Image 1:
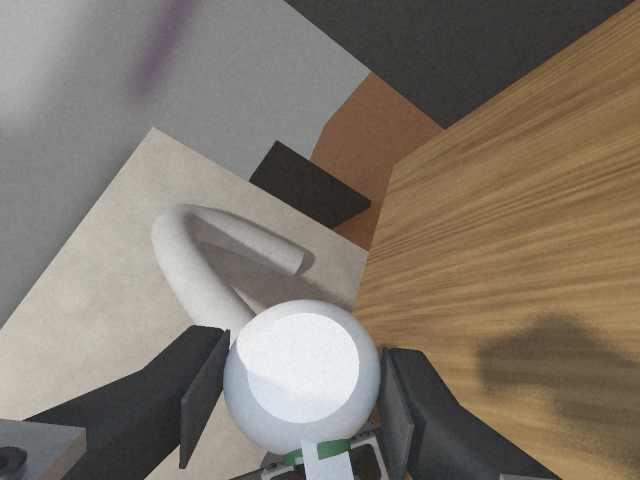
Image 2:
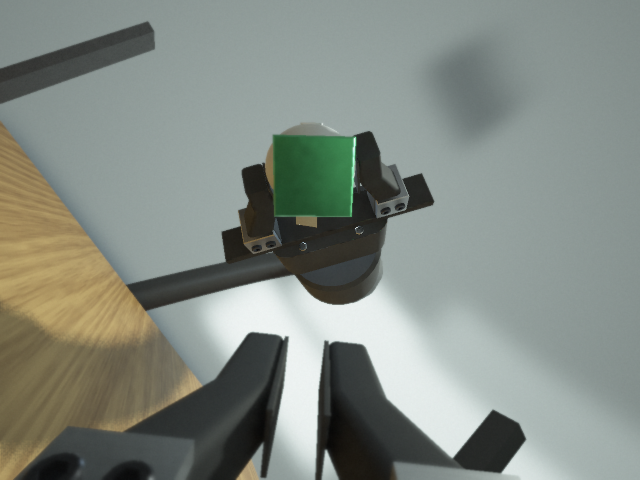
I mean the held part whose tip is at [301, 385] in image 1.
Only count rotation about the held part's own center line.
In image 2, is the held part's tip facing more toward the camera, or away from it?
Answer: Toward
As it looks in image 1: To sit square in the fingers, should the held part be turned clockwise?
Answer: Yes
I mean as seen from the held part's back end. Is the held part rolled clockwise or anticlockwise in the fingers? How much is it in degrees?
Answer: 17 deg anticlockwise
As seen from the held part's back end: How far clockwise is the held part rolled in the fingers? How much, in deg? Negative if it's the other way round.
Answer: -17
